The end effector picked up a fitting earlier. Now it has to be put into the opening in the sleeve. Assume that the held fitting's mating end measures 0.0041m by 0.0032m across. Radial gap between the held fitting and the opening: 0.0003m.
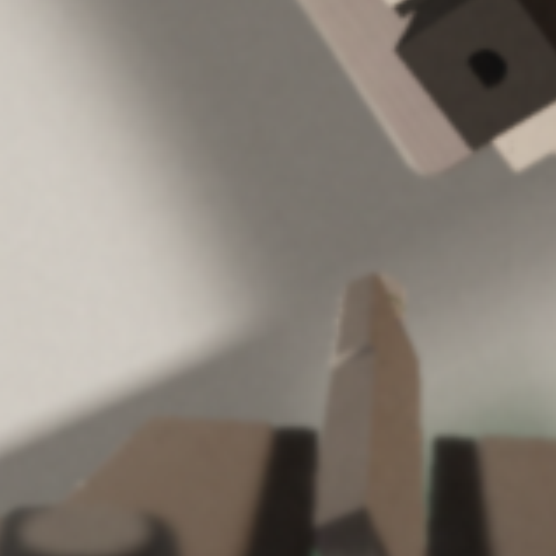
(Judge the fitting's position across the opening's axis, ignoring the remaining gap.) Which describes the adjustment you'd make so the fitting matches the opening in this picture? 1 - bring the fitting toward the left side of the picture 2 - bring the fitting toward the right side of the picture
2
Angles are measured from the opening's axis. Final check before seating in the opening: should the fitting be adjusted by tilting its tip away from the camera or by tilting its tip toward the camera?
It should be adjusted by tilting its tip 21° toward the camera.
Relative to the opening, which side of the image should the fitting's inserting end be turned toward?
Right
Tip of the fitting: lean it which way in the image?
Right
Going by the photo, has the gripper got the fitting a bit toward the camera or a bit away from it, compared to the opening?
A bit away from the camera, 1.6 mm.
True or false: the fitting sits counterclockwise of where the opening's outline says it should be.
False.
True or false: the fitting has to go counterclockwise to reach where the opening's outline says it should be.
True.
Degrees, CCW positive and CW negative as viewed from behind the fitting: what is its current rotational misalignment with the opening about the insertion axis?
-12°
